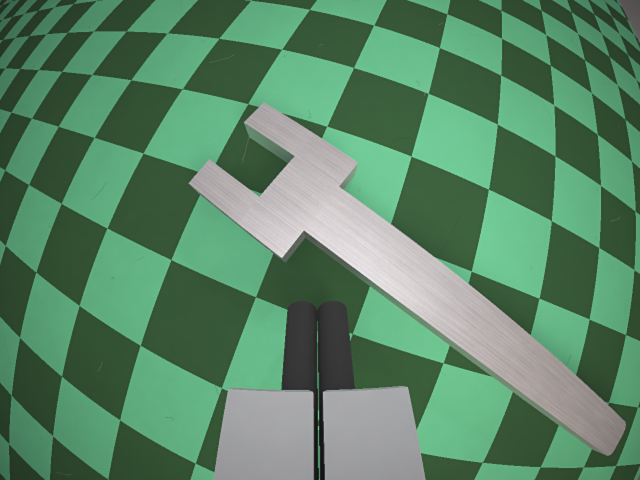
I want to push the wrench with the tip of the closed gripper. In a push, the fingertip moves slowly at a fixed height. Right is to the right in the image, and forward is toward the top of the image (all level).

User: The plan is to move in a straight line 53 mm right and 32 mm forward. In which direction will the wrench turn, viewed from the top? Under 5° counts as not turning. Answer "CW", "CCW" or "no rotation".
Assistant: CW

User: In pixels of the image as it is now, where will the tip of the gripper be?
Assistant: [459, 221]

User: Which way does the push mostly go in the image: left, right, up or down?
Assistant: right

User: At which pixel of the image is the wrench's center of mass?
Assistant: [457, 314]

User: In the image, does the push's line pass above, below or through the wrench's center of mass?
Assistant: Above it
